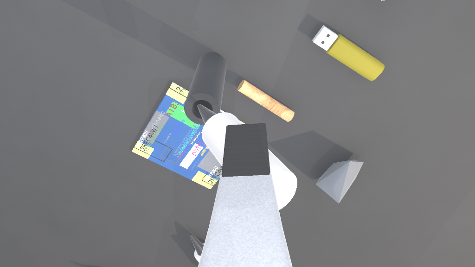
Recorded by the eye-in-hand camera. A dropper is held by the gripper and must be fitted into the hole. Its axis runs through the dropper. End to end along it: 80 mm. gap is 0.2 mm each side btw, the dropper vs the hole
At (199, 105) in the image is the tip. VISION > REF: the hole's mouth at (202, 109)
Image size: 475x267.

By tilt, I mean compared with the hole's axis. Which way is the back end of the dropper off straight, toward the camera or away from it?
Toward the camera, by 10°.
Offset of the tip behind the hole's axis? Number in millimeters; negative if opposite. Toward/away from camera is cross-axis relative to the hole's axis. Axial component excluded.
-2.3
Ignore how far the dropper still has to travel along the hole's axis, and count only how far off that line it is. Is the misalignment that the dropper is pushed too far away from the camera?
No
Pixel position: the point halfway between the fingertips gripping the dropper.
(248, 155)
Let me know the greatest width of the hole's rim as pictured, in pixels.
22 px
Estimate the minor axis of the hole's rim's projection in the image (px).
18 px
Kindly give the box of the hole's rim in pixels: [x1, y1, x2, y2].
[191, 100, 212, 118]
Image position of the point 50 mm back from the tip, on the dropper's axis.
(239, 152)
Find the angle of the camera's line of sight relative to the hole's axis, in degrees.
31 degrees
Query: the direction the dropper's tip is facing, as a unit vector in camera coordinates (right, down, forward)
[-0.45, -0.48, 0.76]
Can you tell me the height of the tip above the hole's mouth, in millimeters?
0.7 mm
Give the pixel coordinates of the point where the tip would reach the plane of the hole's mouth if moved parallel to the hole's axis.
(199, 105)
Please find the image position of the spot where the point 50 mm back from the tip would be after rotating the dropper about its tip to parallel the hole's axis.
(184, 162)
